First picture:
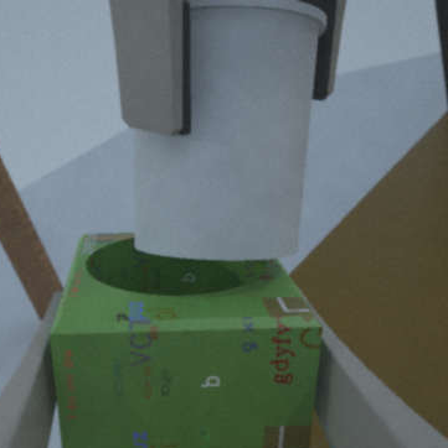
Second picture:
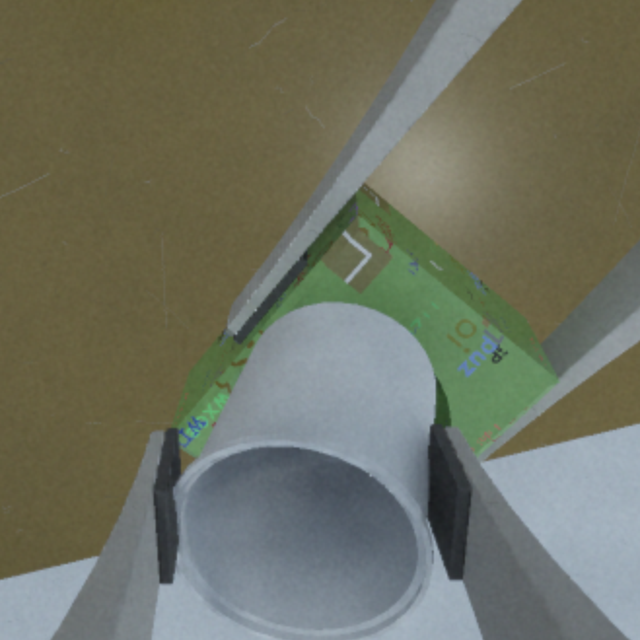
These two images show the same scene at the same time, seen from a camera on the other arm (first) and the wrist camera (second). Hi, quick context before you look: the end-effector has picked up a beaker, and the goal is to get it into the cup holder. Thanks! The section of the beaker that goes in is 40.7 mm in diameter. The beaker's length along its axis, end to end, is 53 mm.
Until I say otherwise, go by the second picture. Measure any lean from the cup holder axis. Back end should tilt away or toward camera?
toward
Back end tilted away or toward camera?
away
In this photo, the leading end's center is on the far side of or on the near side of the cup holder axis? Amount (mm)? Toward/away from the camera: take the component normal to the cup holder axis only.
13.9 mm to the near side
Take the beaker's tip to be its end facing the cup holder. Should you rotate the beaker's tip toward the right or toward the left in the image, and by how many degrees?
Toward the left, 9°
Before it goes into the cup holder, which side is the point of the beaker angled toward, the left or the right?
It's angled toward the right.
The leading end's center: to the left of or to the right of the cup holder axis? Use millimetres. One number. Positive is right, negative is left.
-0.1
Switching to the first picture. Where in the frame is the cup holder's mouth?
[175, 260]
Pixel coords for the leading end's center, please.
[214, 247]
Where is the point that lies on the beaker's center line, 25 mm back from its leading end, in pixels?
[219, 146]
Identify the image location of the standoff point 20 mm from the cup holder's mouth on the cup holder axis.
[175, 188]
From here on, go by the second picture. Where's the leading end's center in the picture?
[339, 388]
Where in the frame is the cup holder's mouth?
[341, 430]
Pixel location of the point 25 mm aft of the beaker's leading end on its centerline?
[320, 455]
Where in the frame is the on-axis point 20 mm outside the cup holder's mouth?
[342, 475]
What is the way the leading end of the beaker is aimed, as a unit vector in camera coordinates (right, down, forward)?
[0.24, -0.57, 0.79]
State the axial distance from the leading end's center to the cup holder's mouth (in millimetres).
6.7
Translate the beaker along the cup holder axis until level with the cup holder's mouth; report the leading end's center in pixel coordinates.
[339, 375]
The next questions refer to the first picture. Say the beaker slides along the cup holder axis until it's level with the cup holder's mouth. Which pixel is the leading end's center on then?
[214, 272]
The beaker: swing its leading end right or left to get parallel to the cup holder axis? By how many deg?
1° right
